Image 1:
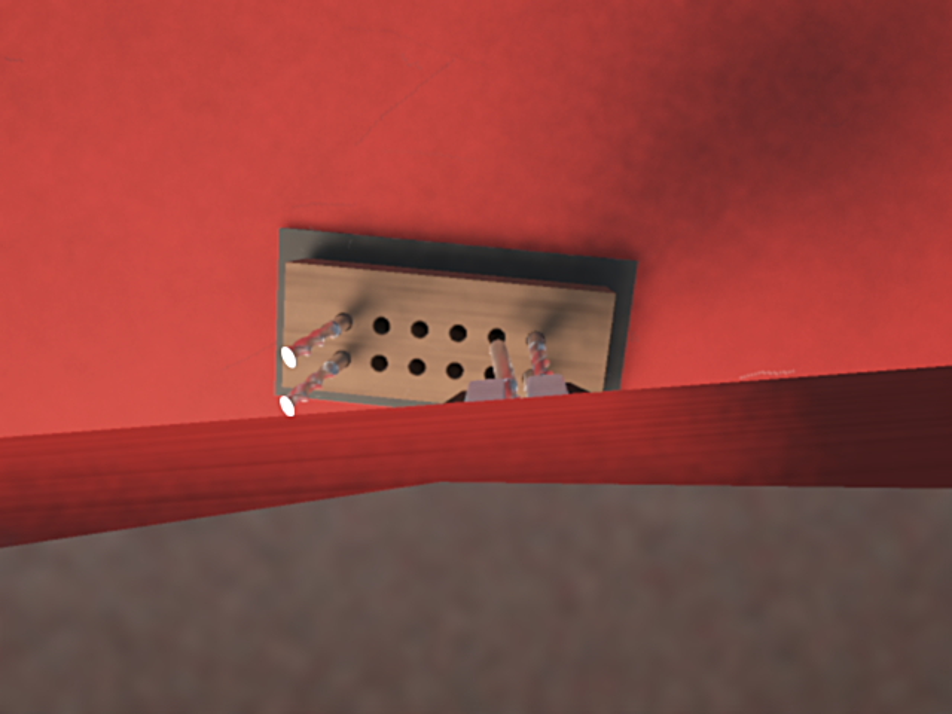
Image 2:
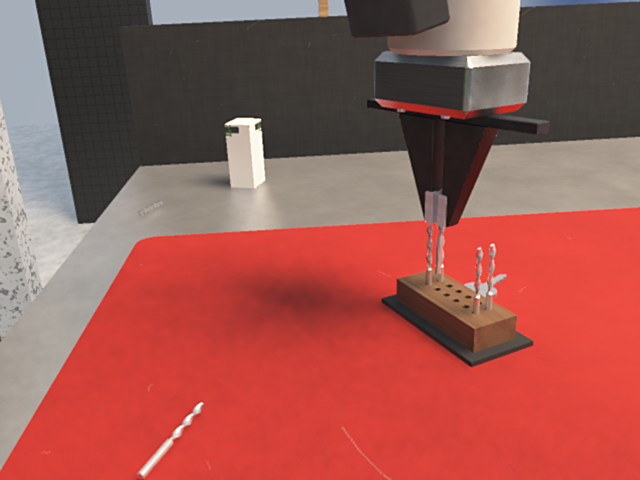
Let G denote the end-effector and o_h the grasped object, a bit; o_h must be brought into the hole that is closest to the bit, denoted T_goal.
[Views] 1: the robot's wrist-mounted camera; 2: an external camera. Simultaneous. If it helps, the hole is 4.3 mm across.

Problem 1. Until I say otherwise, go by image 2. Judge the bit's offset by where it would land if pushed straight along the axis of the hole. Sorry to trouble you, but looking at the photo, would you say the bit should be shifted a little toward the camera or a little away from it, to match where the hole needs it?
toward
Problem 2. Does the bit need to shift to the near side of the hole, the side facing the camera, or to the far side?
near
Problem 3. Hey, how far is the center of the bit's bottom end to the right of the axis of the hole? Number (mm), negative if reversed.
+0.1
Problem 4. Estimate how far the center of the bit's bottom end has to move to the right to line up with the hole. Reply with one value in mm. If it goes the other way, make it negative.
-0.1
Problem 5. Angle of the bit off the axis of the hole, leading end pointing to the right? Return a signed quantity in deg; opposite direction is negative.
-2
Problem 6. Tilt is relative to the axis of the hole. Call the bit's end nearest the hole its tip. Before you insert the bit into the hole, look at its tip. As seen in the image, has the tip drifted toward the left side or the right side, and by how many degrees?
The left side, 2 degrees
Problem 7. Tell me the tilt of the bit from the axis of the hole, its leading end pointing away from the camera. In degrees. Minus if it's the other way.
-9
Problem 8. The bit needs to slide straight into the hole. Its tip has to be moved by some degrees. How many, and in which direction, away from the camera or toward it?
9 degrees, away from the camera.
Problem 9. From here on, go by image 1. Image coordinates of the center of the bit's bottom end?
(497, 347)
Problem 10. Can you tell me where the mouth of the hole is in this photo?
(496, 337)
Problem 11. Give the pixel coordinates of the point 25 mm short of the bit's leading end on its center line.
(508, 390)
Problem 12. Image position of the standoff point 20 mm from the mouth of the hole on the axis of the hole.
(495, 354)
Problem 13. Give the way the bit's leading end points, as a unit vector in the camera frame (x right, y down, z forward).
[-0.05, -0.33, 0.94]
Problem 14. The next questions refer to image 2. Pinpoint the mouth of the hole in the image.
(437, 289)
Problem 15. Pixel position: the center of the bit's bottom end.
(437, 273)
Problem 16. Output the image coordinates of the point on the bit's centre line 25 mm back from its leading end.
(440, 234)
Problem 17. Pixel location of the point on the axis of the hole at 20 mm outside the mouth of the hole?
(438, 259)
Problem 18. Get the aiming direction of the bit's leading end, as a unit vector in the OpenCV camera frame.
[-0.01, 0.98, 0.22]
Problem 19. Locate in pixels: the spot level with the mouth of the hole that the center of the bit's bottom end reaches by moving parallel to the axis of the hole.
(437, 288)
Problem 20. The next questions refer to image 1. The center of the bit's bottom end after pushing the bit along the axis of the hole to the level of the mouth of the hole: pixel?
(498, 339)
